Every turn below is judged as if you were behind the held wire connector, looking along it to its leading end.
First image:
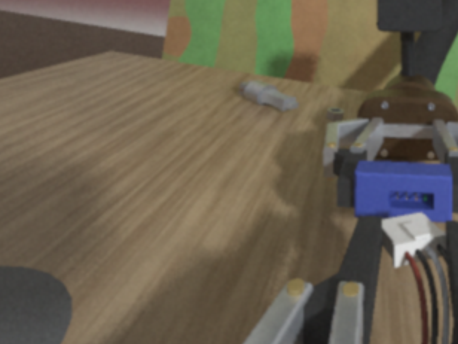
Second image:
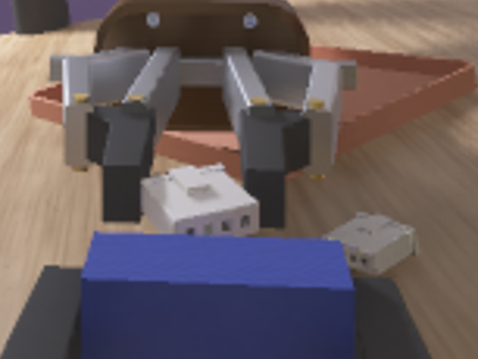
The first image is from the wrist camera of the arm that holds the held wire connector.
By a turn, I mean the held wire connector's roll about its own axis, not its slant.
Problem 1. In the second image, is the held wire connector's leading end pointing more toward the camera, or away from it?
Toward
